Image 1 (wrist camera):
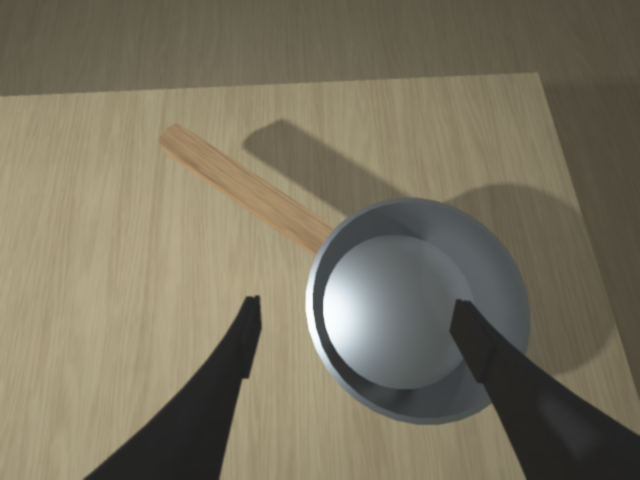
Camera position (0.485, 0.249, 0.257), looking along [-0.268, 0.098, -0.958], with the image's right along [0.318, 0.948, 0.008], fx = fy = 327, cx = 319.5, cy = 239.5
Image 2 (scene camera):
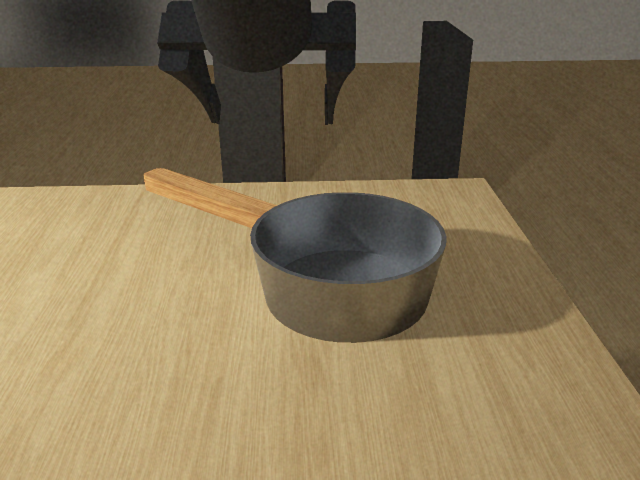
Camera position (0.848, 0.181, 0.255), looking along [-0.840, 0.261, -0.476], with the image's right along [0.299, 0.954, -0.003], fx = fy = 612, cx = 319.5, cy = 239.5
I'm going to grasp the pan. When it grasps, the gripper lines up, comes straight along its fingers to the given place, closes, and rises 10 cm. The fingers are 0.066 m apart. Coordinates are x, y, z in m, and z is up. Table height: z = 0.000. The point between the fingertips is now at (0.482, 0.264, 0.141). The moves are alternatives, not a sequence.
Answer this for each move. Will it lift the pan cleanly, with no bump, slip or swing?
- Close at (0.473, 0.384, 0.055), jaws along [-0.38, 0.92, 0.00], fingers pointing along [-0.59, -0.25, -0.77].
No.
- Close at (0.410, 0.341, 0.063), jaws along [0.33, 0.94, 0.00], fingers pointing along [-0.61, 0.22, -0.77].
No.
